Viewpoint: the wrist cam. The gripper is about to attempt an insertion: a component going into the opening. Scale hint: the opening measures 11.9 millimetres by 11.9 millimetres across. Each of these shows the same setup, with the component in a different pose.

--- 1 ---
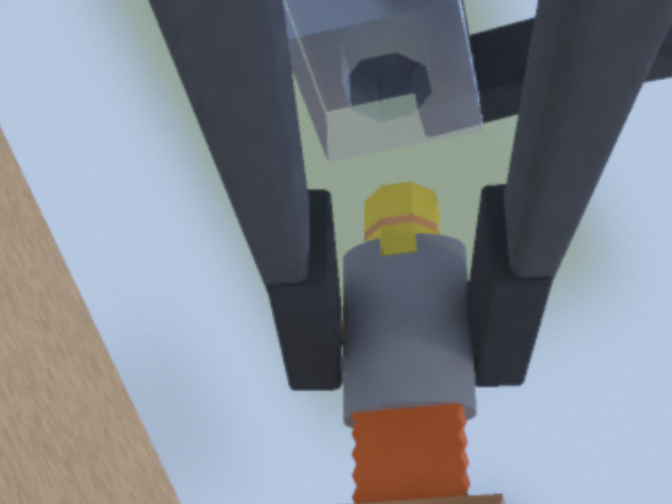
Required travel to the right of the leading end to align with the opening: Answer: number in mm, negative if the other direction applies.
-0.7

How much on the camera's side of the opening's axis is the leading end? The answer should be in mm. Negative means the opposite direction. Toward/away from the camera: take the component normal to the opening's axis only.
-11.4

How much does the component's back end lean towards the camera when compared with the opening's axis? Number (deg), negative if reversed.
-6.4
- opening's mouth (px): [387, 88]
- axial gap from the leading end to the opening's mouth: 11.3 mm

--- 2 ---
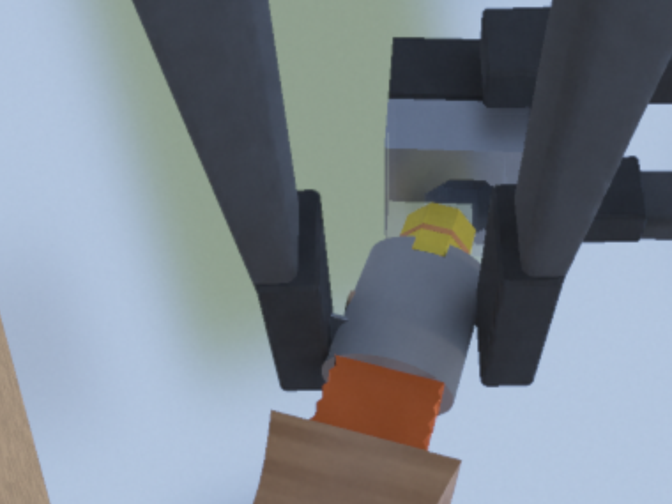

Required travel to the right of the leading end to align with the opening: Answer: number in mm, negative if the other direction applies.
3.5

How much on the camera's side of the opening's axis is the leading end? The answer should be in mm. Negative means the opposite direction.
-2.1

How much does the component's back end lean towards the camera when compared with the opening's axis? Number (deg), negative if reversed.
14.5
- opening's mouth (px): [464, 206]
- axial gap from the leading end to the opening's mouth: 3.1 mm

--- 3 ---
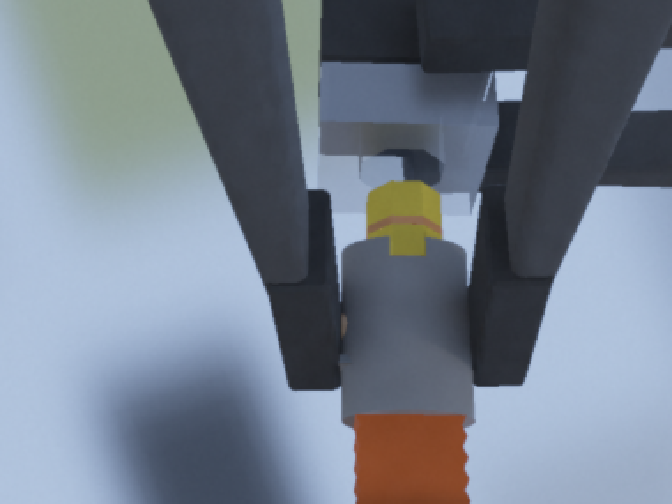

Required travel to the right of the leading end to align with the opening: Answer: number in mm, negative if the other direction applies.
-0.1

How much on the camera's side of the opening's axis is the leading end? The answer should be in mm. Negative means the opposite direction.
0.0

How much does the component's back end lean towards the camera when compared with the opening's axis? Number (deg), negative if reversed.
0.1
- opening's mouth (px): [401, 172]
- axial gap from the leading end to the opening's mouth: 4.5 mm

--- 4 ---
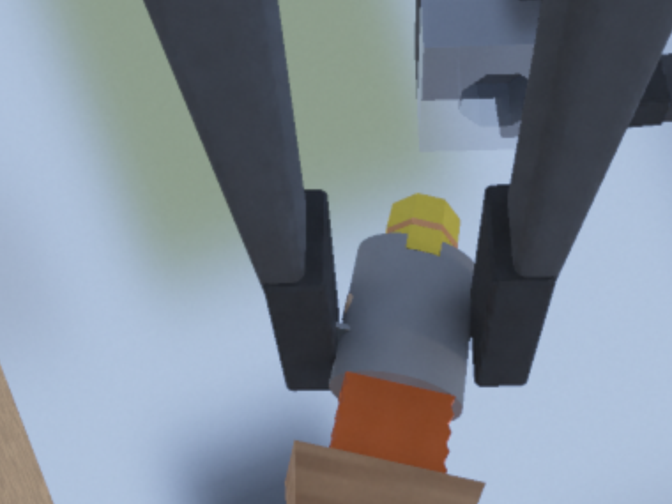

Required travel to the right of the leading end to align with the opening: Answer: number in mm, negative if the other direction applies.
12.5

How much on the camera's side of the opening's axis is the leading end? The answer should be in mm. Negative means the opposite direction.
-2.7

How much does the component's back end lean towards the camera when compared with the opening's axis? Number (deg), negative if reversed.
14.1
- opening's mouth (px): [499, 101]
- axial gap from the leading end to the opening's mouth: 18.6 mm
